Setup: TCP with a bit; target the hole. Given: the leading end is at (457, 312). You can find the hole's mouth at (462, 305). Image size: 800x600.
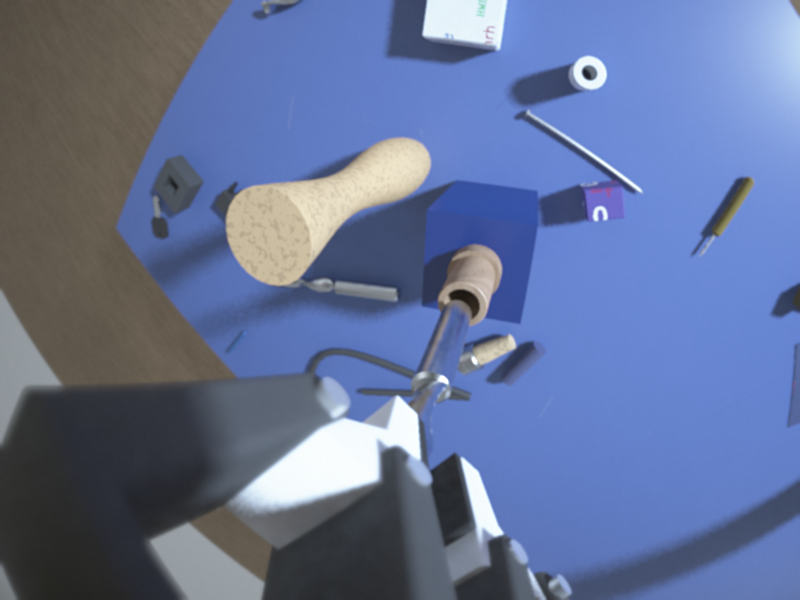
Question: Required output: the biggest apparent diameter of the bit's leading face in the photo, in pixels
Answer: 24
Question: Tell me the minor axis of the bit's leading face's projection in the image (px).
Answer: 21
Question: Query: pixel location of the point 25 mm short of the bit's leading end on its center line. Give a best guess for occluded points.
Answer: (444, 350)
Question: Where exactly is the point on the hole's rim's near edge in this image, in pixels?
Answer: (468, 290)
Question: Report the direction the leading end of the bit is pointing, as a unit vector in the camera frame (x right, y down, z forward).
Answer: [0.27, -0.39, 0.88]
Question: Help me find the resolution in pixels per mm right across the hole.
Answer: 2.8
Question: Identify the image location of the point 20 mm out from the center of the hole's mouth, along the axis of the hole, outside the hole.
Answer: (450, 334)
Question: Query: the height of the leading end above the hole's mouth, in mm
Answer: 4.0
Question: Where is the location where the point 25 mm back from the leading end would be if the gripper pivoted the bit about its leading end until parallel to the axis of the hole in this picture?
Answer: (440, 352)
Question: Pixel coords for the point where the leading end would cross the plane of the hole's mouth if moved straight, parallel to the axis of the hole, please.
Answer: (459, 307)
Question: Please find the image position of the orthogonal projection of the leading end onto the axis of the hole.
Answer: (460, 310)
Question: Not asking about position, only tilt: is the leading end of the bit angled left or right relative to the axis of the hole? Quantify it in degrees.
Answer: 1° left
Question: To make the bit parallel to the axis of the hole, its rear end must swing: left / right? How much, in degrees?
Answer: 1° left
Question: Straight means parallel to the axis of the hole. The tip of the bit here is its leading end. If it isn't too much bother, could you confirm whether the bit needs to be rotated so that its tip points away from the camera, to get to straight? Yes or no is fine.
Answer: No
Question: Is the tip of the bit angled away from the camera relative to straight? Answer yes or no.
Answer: yes
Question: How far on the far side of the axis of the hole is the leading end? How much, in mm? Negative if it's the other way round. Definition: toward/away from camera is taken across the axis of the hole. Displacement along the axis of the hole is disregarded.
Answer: +1.2
